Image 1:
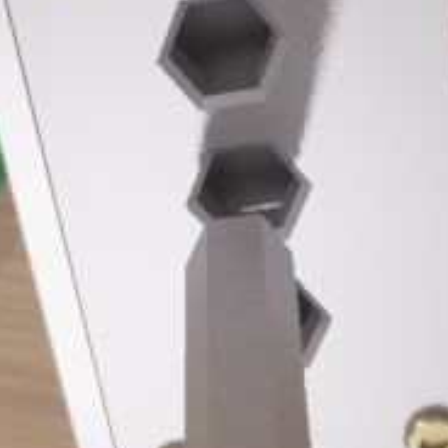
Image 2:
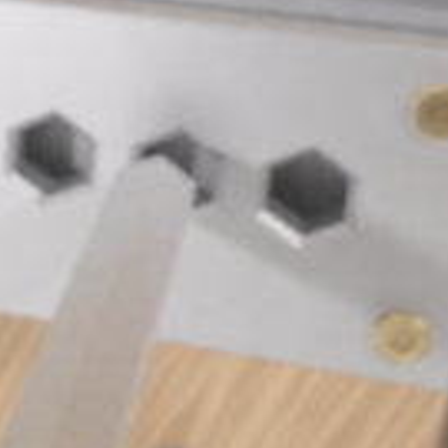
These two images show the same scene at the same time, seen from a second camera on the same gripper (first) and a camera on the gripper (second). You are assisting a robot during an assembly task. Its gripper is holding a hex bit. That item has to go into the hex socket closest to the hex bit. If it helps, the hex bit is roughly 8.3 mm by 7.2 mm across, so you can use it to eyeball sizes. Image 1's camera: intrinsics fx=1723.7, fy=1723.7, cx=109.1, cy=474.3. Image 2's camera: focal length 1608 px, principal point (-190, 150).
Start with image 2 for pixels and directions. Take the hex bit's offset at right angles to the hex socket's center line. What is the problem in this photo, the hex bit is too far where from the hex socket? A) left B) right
A
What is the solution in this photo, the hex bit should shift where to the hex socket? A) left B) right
B
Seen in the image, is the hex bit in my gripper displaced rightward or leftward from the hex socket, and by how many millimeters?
Leftward, 1 mm
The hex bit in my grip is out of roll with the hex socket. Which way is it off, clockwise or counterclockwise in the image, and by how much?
Clockwise, by 3°.
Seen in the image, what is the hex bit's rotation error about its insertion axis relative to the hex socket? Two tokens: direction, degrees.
clockwise 3
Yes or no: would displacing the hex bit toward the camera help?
No
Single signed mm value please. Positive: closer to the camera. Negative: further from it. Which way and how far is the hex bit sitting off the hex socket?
1
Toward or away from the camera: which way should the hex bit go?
Away from the camera
